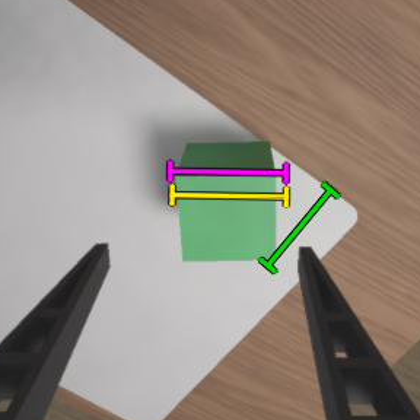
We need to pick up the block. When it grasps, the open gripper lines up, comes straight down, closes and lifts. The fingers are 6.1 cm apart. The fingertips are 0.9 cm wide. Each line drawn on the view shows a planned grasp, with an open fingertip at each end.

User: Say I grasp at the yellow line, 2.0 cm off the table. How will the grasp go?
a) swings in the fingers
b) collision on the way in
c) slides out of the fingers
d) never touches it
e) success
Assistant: e
